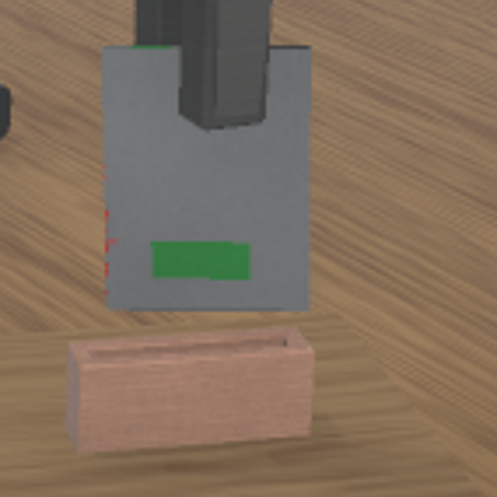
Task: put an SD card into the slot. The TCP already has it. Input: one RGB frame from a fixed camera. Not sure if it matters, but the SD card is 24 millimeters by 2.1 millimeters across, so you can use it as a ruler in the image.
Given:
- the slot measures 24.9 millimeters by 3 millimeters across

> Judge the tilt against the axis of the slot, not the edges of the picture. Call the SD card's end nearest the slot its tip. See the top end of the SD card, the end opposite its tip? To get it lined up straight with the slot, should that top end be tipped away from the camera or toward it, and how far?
Toward the camera, 2.8 degrees.

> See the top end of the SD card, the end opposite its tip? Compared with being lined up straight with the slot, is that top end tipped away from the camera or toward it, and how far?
Away from the camera, 2.8 degrees.

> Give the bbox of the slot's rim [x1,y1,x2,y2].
[90, 333, 291, 357]

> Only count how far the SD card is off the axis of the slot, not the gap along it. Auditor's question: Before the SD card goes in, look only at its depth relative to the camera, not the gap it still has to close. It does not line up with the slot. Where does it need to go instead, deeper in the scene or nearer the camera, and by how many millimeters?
Deeper in the scene, 8.5 mm

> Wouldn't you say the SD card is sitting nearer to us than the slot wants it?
Yes

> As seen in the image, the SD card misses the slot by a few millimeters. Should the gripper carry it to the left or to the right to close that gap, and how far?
To the left, 1.8 mm

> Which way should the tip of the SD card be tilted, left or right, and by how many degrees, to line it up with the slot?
Left, 2.9 degrees

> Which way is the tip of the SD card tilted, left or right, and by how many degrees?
Right, 2.9 degrees

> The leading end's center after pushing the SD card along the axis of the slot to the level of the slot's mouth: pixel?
(204, 375)

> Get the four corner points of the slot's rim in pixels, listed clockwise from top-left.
(90, 347), (284, 333), (291, 343), (95, 357)

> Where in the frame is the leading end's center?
(207, 308)

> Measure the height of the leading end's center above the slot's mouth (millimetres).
8.7 mm

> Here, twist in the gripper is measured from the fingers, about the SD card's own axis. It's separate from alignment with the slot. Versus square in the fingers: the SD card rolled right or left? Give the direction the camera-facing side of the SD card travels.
Left

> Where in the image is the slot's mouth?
(191, 345)

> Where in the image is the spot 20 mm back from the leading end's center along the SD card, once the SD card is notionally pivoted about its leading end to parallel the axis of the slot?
(215, 149)

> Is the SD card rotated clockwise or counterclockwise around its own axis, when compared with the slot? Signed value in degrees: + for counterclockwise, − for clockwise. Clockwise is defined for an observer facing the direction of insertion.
-17.0

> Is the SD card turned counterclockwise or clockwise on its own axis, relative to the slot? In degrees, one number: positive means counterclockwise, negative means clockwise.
-17.0

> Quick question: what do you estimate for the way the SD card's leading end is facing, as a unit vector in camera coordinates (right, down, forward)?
[0.01, 0.96, 0.28]

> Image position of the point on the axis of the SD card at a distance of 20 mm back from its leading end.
(206, 146)

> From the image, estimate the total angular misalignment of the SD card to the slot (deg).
4.0°
